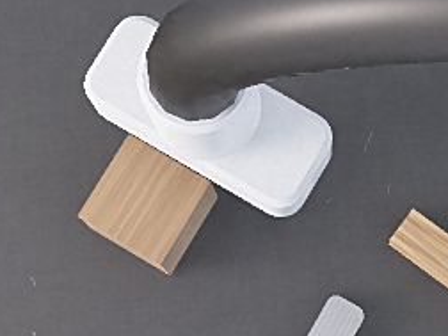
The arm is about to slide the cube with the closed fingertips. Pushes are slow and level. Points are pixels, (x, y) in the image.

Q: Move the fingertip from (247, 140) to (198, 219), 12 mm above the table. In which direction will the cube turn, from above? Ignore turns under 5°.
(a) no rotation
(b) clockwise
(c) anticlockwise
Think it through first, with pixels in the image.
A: In the image, it goes mostly down.
The center of mass is at (150, 206). Projected to the push's height, it's at (153, 210).
The push's line passes right of the center of mass.
Pushing down, right of the center of mass, turns it clockwise.
Answer: b
